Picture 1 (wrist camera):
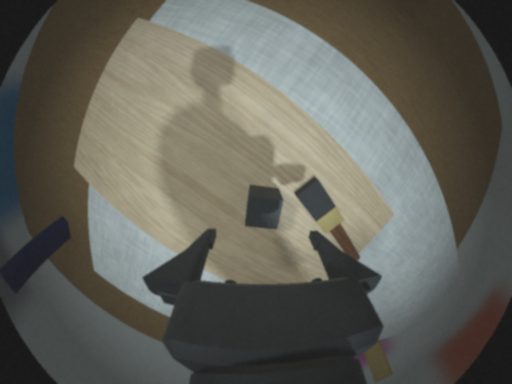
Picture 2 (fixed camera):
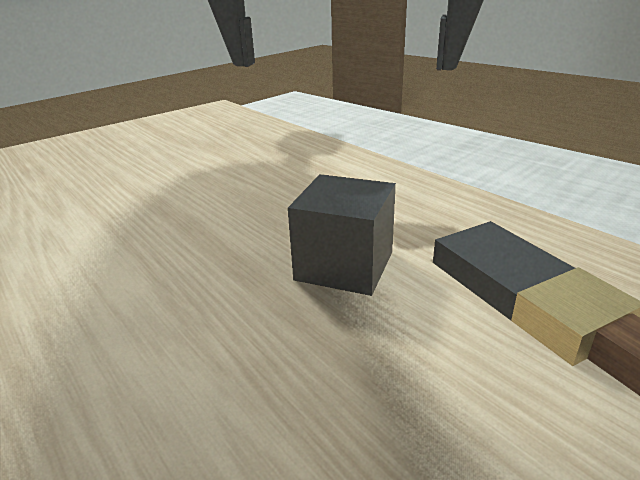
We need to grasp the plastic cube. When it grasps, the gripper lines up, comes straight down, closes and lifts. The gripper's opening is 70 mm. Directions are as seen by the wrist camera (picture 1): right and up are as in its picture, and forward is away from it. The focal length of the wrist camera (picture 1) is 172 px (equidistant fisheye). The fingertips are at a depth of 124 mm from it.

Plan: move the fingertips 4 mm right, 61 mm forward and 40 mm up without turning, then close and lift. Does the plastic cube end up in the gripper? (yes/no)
no

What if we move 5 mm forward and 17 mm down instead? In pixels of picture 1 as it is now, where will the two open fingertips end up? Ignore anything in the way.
(218, 251) and (306, 252)

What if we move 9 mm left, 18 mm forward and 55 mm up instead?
(210, 161) and (292, 164)

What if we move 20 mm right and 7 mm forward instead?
(243, 230) and (328, 230)

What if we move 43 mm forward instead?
(226, 222) and (296, 224)

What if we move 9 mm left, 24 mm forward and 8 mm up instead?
(213, 216) and (292, 218)

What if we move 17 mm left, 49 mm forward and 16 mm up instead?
(210, 205) and (278, 207)

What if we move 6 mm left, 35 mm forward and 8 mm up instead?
(218, 215) and (292, 217)
